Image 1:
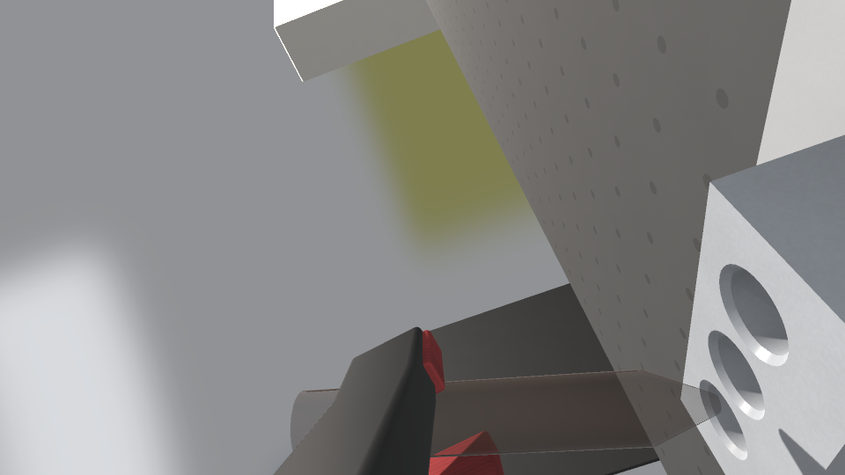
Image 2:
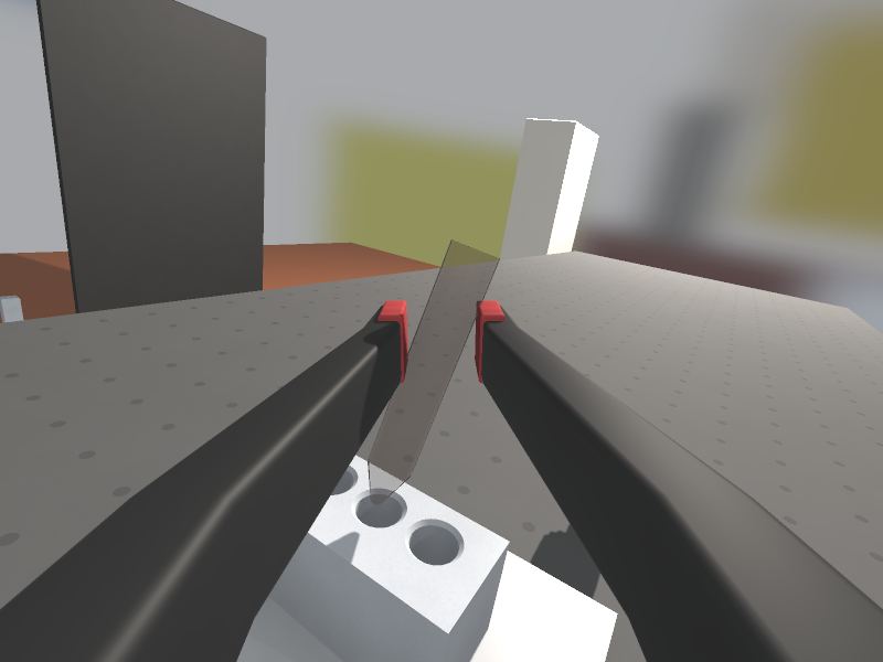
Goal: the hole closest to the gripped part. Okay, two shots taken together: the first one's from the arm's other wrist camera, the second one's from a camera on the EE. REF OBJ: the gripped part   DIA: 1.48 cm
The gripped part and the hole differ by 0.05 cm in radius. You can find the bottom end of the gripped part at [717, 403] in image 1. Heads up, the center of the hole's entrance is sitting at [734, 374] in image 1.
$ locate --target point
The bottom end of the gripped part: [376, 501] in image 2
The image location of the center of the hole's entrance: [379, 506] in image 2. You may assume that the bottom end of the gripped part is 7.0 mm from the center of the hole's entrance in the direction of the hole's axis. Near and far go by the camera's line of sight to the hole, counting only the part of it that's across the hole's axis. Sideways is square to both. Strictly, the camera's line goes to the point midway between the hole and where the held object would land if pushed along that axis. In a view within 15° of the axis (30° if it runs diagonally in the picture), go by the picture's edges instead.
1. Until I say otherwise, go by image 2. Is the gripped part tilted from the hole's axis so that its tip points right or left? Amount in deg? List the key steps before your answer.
Tip at [376, 501]
50 mm back along its center line: [431, 359]
If it were straight, that would be at [393, 356]
The difference has a component of 39.2 px right
At about 3.47 px/mm, that's 39.2 / 3.47 = 11.3 mm
Its tail end leans asin(11.3 / 50) = 13° that way, so its tip points left
Answer: Left, 13°

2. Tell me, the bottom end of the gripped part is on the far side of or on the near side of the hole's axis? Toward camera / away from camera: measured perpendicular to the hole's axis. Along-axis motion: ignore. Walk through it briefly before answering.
Image 2: tip at [376, 501], hole at [379, 506]
Image 1: tip at [717, 403], hole at [734, 374]
Let g be the gap along the axis, d the offset away from image 2's camera, and s the offset to the right in image 2
s ≈ -1.4 mm
In image 2 it looks 1.6 mm out along the axis: 0.75 g + 0.66 d = 1.6
In image 1 it looks 5.3 mm out along the axis: 0.94 g + 0.28 d - 0.18 s = 5.3
Solving: g = 7.0 mm, d = -5.6 mm
Answer: Near side

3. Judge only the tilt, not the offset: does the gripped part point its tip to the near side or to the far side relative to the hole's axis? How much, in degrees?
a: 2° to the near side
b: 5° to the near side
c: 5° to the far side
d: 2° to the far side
b
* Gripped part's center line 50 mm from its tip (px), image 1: [462, 417]
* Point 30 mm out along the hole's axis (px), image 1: [593, 419]
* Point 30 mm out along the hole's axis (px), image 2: [389, 429]
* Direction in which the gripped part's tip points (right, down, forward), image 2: [-0.36, 0.91, 0.20]
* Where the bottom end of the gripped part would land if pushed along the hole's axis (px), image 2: [373, 518]
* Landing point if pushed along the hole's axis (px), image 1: [752, 392]

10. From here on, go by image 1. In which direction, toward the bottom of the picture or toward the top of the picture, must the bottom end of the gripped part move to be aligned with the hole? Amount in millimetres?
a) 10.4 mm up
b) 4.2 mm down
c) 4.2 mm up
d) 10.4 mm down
c

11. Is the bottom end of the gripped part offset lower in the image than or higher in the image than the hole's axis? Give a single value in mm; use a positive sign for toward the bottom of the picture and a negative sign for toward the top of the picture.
4.2
